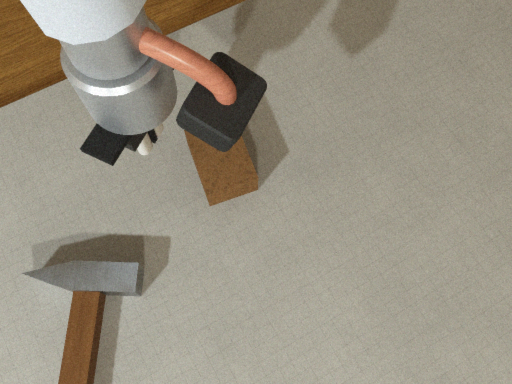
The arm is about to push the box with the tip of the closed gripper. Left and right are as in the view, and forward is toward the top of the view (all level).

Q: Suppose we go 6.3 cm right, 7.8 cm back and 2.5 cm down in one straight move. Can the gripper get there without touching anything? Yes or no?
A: No
